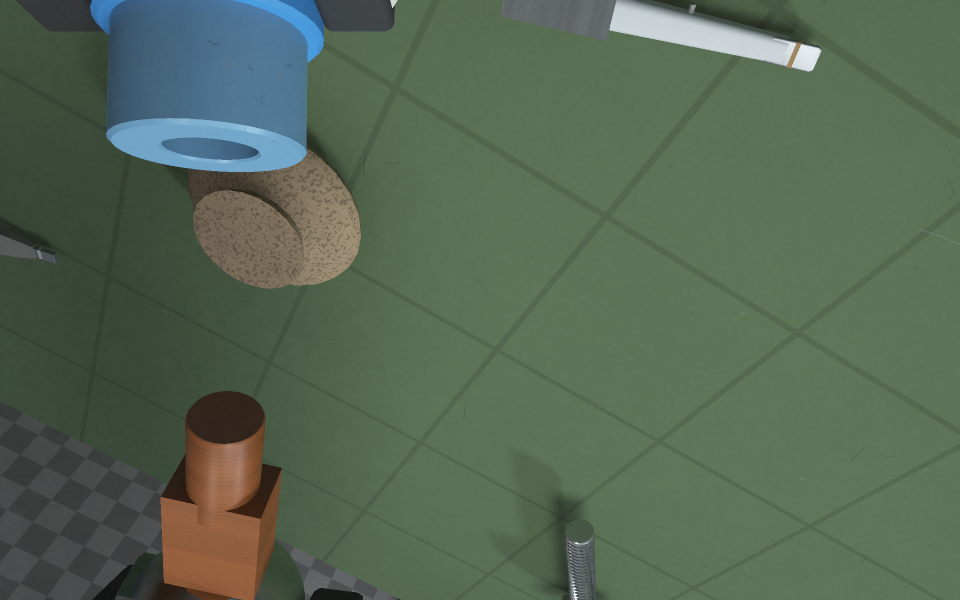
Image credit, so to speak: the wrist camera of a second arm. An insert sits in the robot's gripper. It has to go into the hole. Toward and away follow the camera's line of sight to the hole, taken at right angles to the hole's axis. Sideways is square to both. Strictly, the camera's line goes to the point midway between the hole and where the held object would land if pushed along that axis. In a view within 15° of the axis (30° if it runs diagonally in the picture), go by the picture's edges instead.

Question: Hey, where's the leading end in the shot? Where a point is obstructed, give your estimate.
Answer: [226, 416]
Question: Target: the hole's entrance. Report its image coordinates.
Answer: [210, 151]
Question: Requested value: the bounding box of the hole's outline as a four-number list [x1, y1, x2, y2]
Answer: [161, 138, 258, 162]
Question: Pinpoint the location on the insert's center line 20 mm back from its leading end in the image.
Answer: [221, 538]
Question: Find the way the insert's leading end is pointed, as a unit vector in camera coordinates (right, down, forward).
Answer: [0.24, -0.78, -0.57]
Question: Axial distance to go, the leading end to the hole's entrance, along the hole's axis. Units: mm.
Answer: 25.2 mm
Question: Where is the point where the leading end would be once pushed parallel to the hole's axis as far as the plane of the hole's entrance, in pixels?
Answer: [231, 162]
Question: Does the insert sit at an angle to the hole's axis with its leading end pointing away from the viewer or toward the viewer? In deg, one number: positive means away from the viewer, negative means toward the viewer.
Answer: -41
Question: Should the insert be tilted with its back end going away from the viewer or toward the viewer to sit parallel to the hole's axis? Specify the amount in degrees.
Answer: 41° toward
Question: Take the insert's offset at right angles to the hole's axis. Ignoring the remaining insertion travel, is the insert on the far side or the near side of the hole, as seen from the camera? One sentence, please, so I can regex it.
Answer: It is on the far side.
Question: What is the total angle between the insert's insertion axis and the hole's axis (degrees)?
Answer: 41
